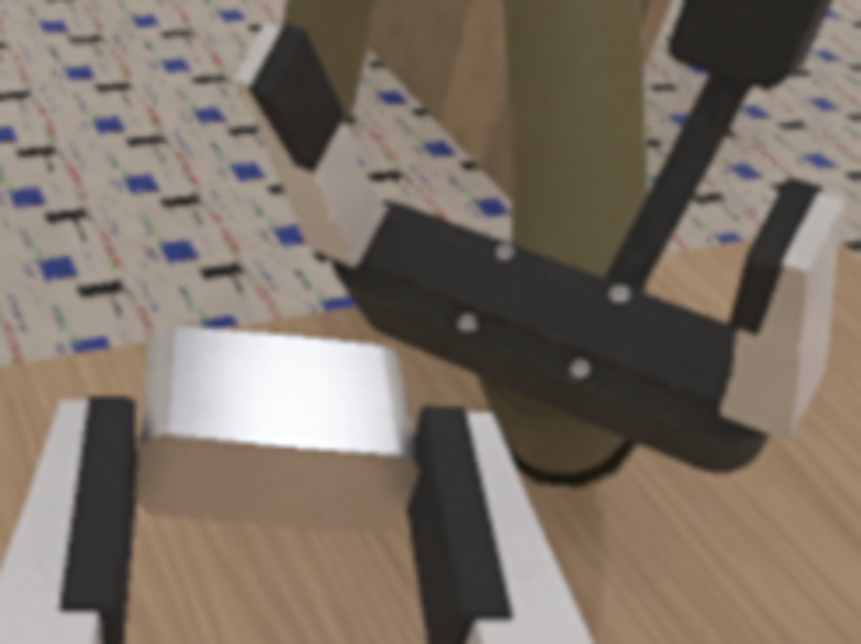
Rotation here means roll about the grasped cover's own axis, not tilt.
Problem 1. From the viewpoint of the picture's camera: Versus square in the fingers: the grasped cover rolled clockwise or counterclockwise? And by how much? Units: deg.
clockwise, 5°
